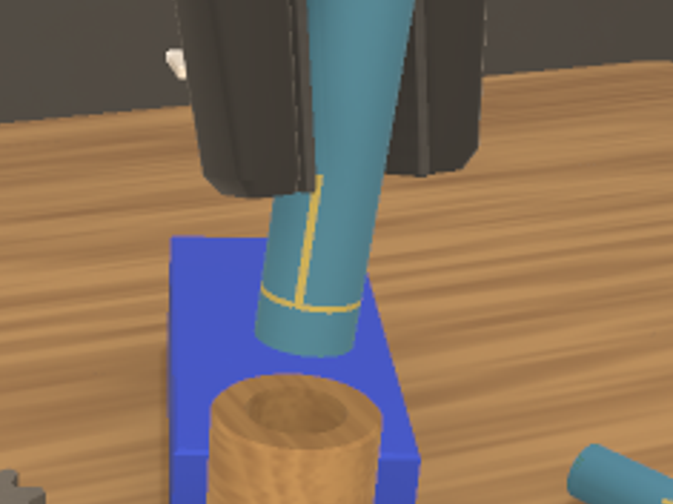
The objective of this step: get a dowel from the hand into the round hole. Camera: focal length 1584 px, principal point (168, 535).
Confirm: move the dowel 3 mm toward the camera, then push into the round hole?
Not yet. That move goes the wrong way. Tilt the dowel's top 4° left and 4° toward the camera, pivoting on its tip. Shift the dowel 3 mm away from the camera. Then slide it straight in.
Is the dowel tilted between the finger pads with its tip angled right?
no
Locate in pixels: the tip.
(303, 337)
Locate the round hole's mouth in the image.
(296, 410)
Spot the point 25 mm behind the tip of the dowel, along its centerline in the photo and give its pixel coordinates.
(349, 53)
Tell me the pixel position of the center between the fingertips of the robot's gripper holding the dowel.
(342, 181)
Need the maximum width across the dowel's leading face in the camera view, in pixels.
100 px
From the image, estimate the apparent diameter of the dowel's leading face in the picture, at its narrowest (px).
35 px
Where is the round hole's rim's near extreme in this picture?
(294, 434)
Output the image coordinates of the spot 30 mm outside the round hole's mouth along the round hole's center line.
(321, 91)
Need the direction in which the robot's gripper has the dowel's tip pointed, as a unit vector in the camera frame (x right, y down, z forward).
[-0.11, 0.87, 0.47]
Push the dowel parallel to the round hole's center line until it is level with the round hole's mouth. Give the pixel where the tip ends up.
(297, 424)
